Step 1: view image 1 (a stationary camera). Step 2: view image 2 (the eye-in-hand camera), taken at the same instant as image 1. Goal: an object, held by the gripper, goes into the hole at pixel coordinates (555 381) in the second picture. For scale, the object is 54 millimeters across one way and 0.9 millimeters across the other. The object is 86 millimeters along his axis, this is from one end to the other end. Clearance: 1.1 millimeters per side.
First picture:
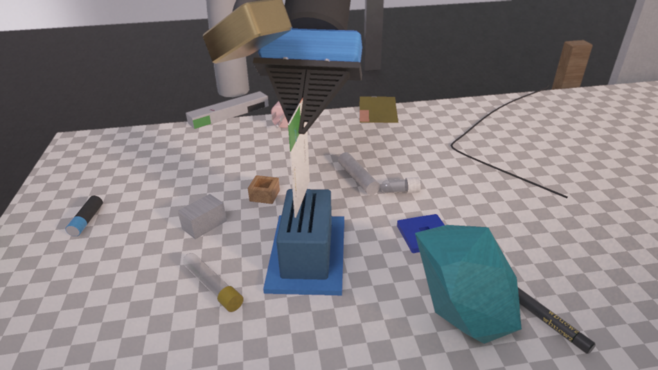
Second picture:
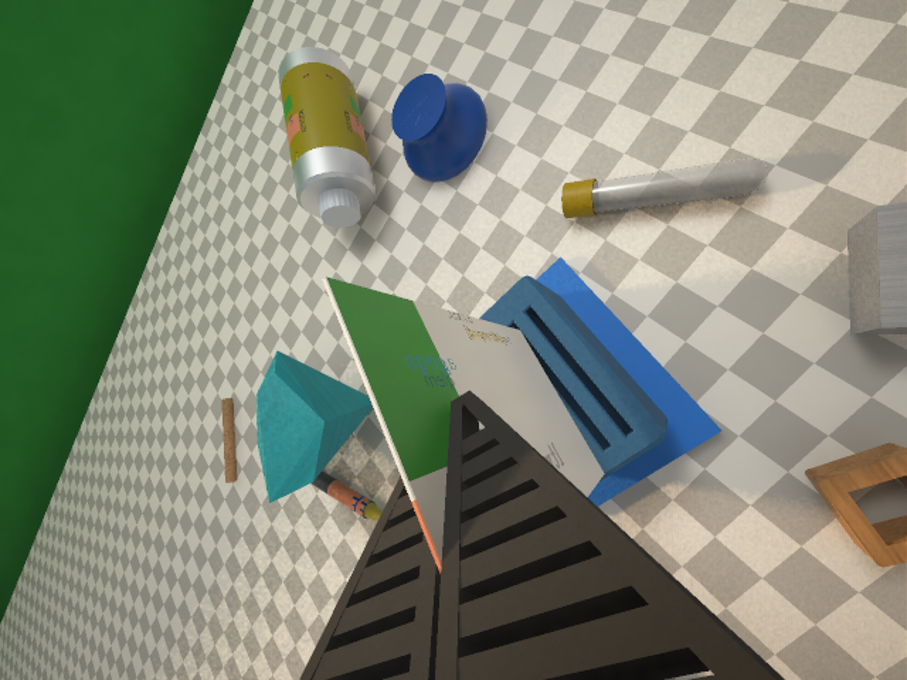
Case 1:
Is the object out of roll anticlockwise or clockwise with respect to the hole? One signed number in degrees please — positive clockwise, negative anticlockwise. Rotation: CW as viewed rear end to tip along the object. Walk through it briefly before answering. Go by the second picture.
Across its tip, its midline runs from (521, 334) to (600, 469)
Matched to the hole, that would run from (514, 339) to (610, 464)
So it's rolled about 8° clockwise
Answer: 8
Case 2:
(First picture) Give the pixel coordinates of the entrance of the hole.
(302, 211)
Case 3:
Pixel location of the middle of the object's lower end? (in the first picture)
(302, 198)
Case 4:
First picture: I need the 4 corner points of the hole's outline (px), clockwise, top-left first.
(303, 192), (306, 192), (300, 232), (297, 232)
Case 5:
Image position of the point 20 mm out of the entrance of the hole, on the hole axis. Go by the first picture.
(300, 192)
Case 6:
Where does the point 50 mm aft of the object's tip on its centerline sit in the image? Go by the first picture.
(299, 149)
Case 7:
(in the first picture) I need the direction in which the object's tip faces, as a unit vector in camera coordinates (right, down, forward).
[0.02, 0.82, 0.57]
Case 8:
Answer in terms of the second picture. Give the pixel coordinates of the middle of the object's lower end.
(558, 397)
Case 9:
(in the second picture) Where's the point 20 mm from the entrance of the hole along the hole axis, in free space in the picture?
(537, 382)
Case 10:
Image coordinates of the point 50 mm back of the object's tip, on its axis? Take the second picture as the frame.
(496, 410)
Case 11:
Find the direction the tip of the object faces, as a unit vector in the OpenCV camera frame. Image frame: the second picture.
[0.50, 0.07, 0.86]
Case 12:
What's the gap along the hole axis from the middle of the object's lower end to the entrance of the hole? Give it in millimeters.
9.1 mm
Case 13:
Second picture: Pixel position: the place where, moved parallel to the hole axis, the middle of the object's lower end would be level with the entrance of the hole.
(565, 396)
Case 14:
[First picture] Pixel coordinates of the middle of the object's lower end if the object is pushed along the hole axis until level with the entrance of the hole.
(303, 206)
